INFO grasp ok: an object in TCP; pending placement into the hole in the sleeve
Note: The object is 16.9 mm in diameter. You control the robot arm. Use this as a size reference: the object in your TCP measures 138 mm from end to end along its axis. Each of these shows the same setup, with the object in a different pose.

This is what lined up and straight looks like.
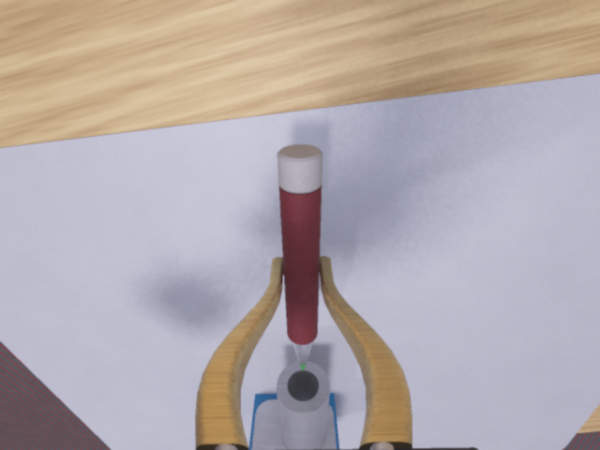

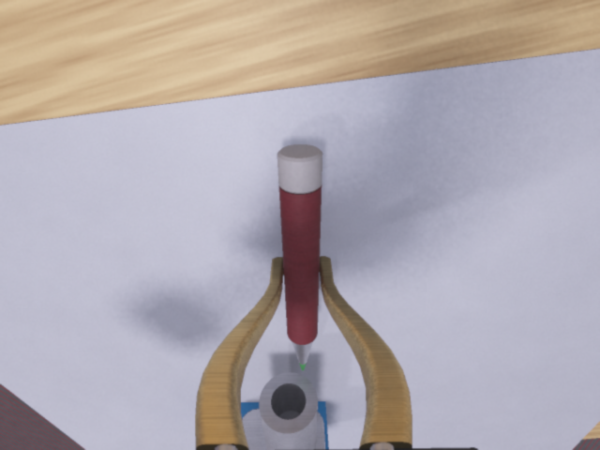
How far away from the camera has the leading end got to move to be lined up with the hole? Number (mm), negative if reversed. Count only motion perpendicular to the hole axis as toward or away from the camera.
-15.3

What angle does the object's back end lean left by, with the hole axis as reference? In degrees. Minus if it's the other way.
-0.1

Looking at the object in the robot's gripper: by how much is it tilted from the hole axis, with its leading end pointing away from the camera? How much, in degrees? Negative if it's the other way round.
-2.0

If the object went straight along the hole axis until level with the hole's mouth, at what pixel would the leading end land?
(302, 374)

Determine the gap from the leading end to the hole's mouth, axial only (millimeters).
5.6 mm

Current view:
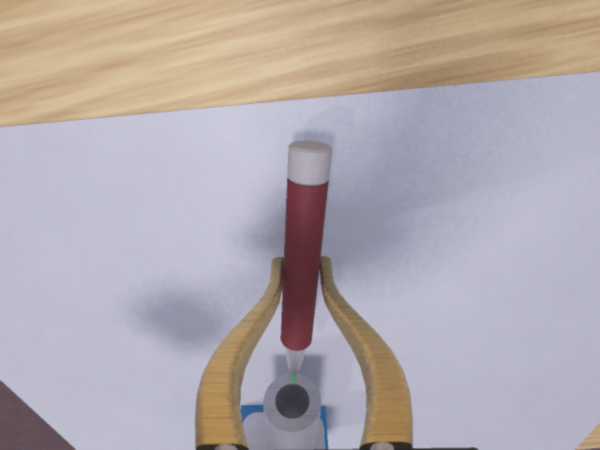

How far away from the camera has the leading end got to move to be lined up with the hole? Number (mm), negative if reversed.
-5.0

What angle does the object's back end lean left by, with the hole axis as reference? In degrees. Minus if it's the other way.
-2.4

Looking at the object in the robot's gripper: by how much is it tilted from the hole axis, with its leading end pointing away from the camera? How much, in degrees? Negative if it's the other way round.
-5.9

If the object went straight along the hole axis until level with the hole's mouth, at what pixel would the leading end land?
(292, 392)

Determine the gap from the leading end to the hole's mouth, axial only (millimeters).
11.3 mm

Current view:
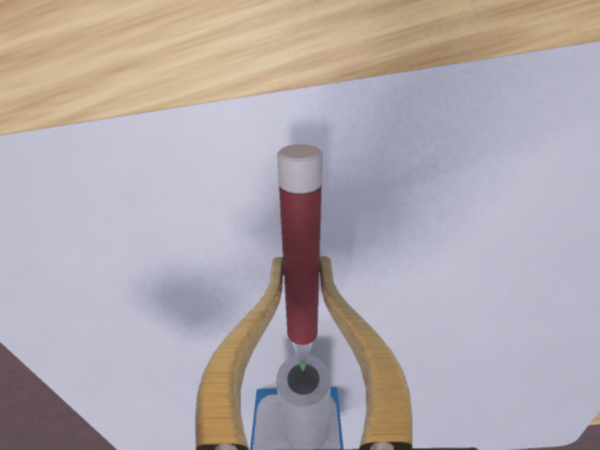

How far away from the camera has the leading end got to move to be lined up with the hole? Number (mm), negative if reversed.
-0.7

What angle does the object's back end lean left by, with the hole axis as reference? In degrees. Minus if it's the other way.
-1.5

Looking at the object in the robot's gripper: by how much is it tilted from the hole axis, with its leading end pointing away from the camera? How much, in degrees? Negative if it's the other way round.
-0.3

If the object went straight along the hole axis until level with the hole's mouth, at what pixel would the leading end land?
(303, 377)

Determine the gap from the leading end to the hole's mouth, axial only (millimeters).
8.7 mm
